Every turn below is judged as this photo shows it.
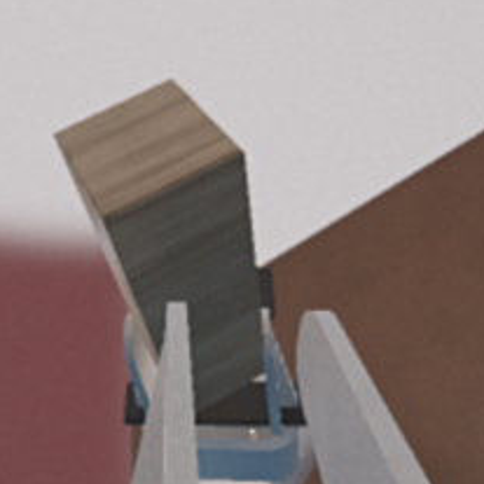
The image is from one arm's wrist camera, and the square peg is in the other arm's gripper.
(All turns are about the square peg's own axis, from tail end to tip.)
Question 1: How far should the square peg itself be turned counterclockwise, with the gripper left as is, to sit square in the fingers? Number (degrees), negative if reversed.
-29.2
